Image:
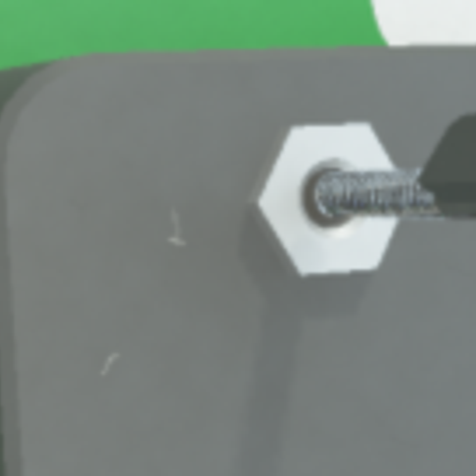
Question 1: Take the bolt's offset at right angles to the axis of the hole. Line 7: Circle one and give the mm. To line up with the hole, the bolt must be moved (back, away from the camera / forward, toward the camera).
Back, away from the camera, 1.5 mm
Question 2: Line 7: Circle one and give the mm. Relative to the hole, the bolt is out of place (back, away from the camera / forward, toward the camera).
Forward, toward the camera, 1.5 mm
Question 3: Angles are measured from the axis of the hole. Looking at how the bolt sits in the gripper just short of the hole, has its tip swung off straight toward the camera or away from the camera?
Its tip has swung 3° toward the camera.
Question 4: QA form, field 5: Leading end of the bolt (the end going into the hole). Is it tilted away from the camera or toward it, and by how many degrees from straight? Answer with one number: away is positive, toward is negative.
-3°
